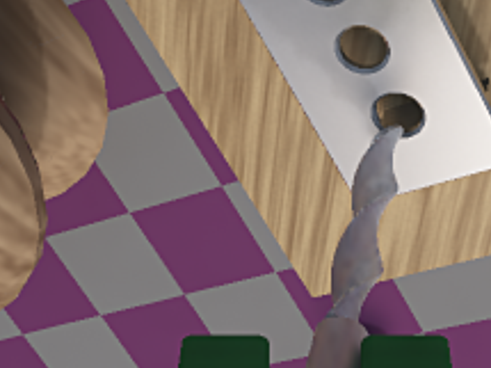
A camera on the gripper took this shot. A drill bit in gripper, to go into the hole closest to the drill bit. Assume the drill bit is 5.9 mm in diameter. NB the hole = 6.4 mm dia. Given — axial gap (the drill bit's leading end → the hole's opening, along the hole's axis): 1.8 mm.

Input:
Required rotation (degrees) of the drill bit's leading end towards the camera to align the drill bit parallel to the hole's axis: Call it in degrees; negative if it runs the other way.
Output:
1
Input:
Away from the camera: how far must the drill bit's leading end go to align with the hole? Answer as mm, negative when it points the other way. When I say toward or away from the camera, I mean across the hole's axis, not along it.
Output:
-2.8
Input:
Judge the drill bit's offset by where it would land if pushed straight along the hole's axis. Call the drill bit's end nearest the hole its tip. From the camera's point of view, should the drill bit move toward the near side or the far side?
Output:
Toward the near side.
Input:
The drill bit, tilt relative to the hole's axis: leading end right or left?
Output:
Left
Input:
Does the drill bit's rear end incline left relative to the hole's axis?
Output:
No
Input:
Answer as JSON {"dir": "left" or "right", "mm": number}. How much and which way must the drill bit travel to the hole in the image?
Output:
{"dir": "right", "mm": 0.6}
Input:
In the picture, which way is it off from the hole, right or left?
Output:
left
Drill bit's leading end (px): (386, 138)
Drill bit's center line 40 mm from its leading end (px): (335, 366)
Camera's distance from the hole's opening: 14.4 cm
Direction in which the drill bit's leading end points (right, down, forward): [0.19, -0.48, 0.85]
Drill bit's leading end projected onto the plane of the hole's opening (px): (388, 130)
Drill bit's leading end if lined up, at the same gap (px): (395, 123)
